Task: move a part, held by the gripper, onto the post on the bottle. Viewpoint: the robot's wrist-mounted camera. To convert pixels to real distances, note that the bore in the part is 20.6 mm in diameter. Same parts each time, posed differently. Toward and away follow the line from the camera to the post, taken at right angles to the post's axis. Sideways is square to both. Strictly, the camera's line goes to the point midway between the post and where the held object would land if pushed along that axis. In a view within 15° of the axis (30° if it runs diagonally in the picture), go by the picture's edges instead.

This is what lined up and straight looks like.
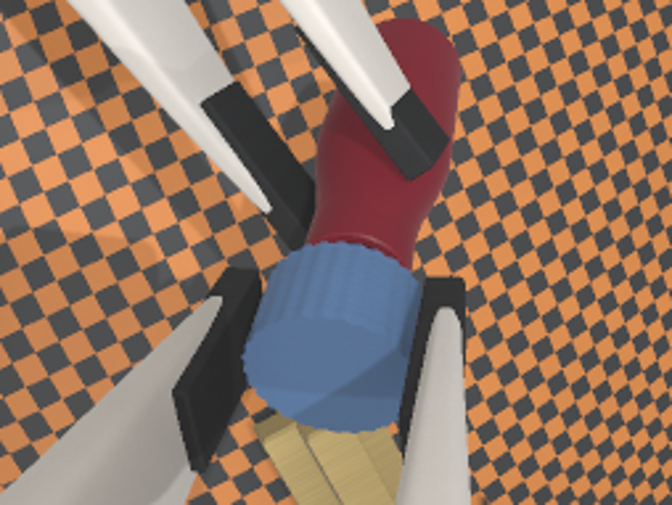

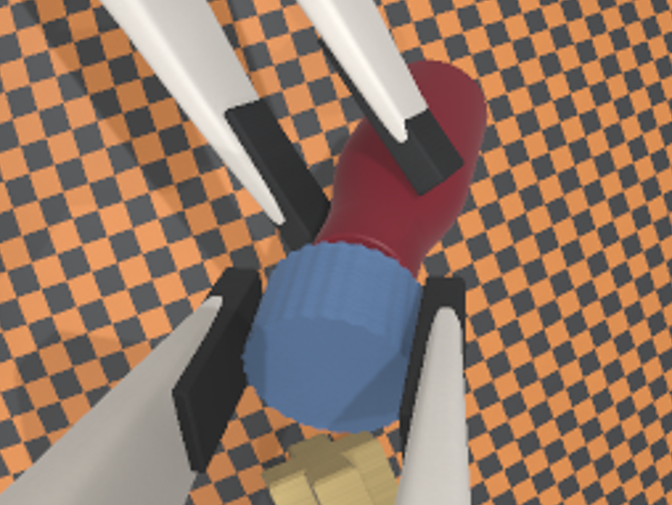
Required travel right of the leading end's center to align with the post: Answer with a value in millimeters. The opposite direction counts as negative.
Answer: -0.1

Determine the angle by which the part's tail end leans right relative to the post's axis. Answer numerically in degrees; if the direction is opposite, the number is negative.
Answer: +7

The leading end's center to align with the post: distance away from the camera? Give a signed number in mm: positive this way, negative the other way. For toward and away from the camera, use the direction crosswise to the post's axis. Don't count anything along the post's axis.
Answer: -0.2

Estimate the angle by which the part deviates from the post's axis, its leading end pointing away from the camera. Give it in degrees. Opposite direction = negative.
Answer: -5

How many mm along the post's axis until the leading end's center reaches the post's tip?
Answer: 6.0 mm

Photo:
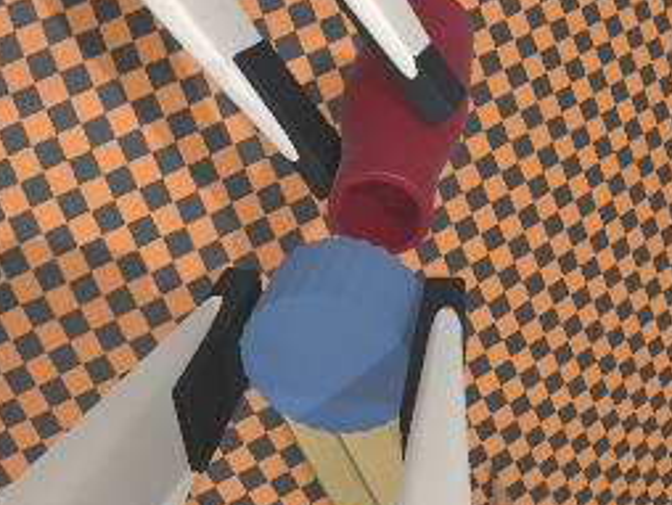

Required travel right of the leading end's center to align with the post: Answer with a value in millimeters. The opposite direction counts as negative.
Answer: +1.5

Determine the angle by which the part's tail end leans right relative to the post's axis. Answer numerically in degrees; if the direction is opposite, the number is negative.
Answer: -4

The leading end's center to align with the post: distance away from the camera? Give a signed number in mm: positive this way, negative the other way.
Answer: -4.0

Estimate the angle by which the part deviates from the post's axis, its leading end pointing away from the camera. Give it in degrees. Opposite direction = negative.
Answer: +8

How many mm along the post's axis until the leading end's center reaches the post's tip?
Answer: 20.0 mm
